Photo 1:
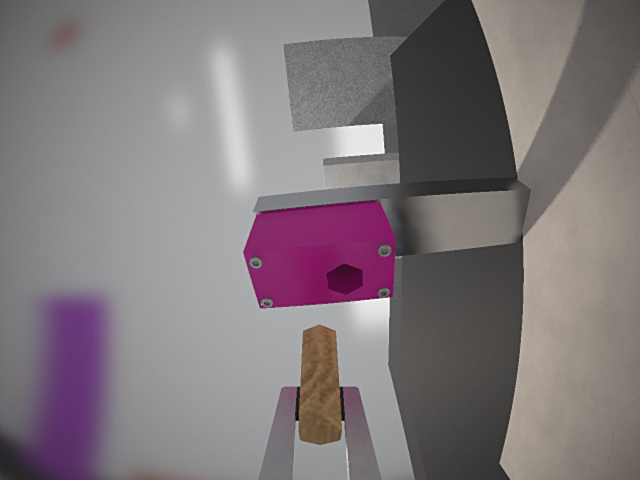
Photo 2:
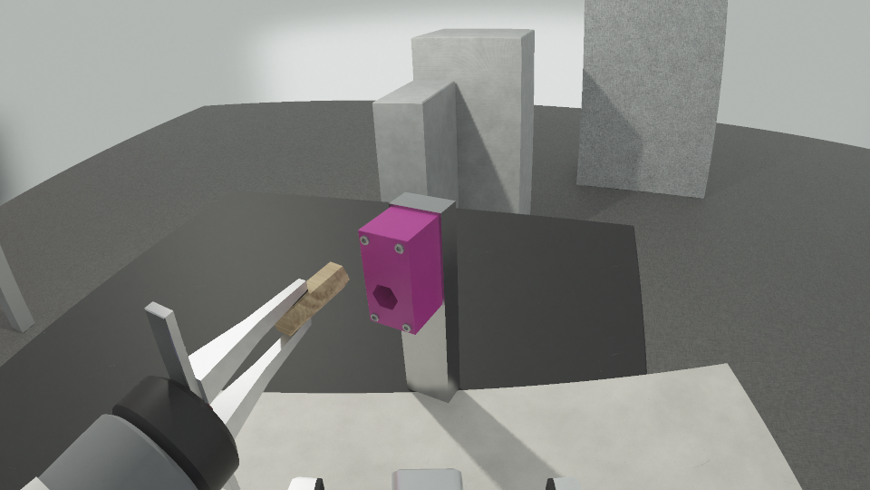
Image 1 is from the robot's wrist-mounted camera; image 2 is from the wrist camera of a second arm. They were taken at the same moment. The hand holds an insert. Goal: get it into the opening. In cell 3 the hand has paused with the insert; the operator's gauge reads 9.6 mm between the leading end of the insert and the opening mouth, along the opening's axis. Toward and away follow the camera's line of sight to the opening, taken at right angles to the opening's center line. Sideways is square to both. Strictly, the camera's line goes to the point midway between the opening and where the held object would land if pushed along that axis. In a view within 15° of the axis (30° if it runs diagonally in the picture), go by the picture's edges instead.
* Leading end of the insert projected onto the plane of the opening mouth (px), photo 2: (346,267)
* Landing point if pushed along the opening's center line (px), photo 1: (319,322)
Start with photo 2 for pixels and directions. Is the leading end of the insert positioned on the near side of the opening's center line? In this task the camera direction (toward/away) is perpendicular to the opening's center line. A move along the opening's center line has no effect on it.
No
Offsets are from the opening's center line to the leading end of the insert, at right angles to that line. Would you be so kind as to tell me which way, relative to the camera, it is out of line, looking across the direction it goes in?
Away from the camera
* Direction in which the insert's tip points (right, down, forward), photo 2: [0.43, -0.45, 0.78]
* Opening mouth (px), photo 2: (385,297)
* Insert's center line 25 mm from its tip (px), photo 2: (315,293)
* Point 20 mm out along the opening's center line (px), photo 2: (367,313)
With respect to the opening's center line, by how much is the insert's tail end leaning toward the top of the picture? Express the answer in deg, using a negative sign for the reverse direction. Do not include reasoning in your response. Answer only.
-1.9
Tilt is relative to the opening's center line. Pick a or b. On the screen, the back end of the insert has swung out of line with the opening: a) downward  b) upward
a
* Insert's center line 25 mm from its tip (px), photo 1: (319,373)
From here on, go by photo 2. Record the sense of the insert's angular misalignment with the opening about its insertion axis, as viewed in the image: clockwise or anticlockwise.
clockwise
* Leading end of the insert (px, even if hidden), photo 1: (319,335)
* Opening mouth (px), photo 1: (345,279)
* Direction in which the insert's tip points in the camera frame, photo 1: [-0.01, -0.48, 0.87]
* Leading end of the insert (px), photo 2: (338,273)
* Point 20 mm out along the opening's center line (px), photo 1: (348,307)
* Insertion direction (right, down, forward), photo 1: [-0.01, -0.53, 0.85]
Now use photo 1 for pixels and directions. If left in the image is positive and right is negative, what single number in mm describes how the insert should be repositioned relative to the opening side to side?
-15.0 mm
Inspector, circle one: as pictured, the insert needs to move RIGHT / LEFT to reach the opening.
Right
